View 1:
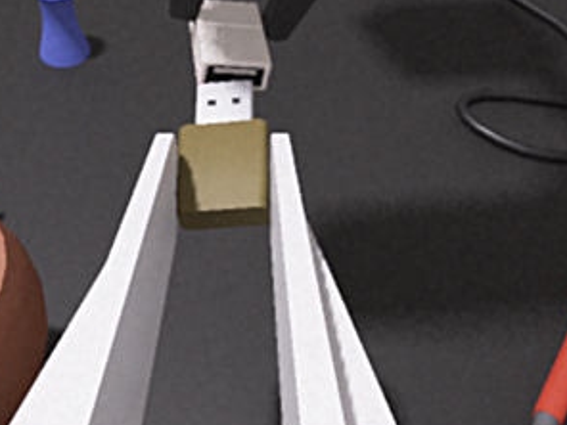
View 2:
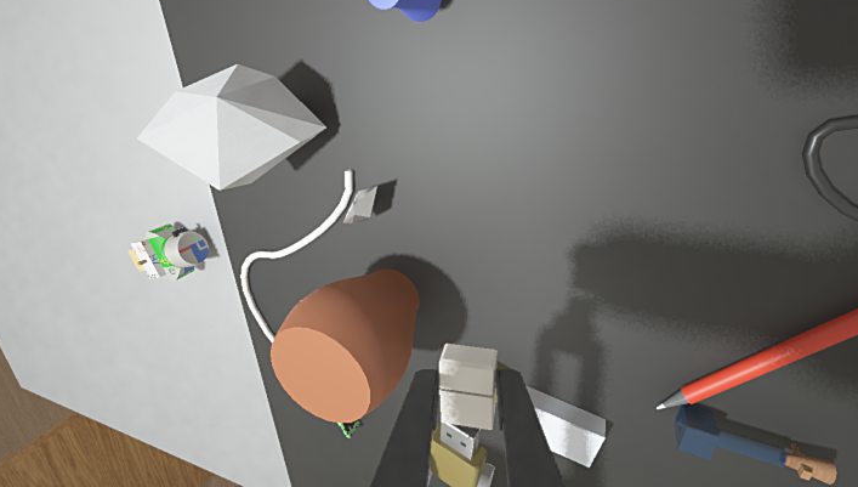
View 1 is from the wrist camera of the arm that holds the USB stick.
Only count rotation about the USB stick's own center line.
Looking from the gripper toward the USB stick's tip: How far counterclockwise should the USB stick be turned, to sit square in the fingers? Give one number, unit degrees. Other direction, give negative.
-8
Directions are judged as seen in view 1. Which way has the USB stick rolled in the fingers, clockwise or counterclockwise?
Counterclockwise
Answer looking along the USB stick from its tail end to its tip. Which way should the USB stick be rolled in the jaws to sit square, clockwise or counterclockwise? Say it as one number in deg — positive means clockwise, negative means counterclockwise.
8
